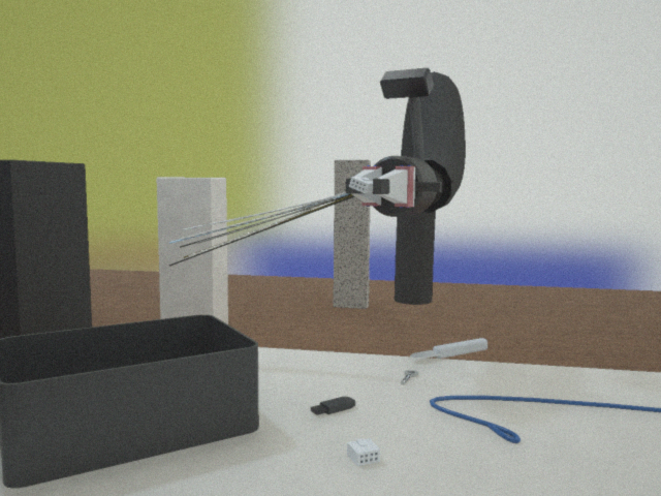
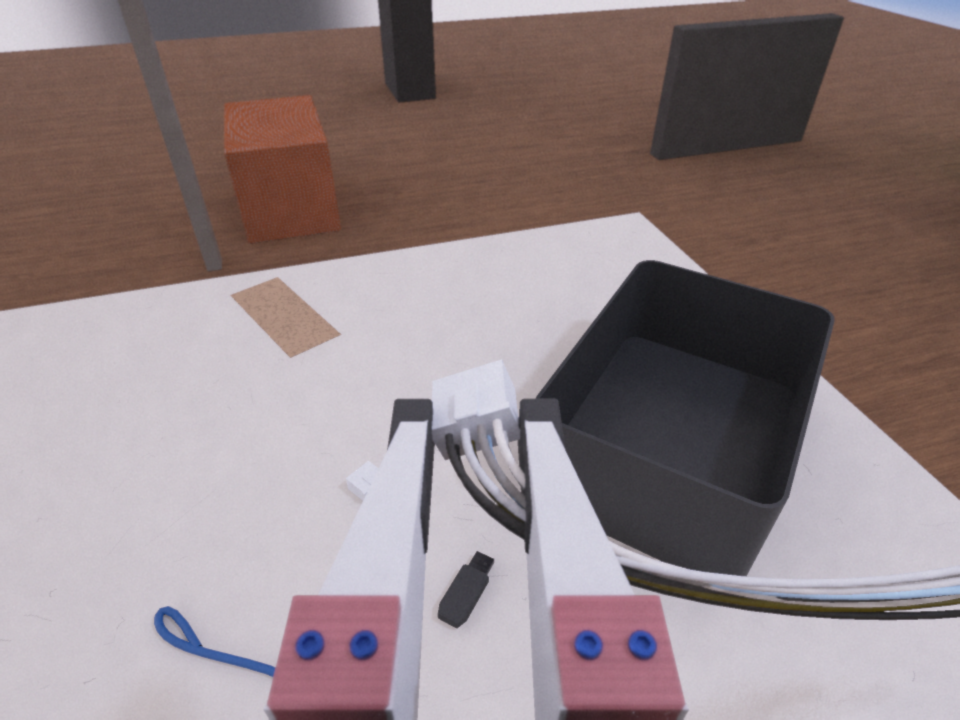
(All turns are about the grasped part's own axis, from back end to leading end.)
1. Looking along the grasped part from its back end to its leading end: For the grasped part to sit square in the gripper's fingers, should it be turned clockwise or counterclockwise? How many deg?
20.7° clockwise
